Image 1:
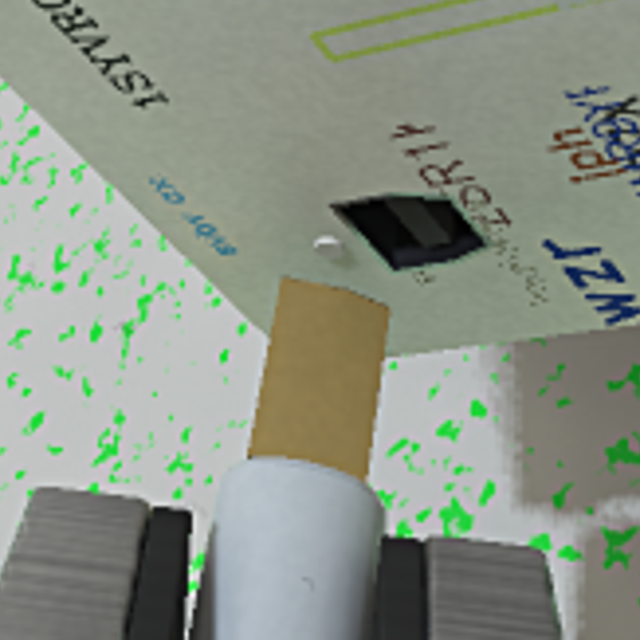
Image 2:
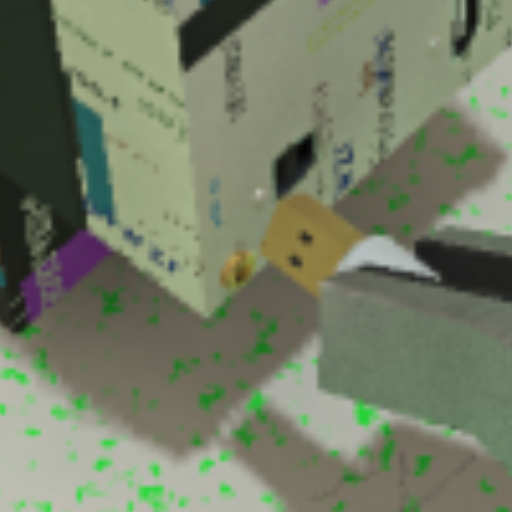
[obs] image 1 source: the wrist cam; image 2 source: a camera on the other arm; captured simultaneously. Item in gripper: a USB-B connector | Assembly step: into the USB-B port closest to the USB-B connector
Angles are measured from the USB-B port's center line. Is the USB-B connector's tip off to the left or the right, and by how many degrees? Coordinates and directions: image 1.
The right, 3°
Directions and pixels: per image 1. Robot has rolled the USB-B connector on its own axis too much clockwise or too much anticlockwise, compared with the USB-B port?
clockwise
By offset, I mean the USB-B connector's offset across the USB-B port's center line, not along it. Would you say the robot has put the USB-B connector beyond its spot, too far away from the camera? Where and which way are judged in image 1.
Yes
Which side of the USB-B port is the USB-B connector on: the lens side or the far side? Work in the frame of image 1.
the far side
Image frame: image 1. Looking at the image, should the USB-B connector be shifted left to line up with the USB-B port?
No
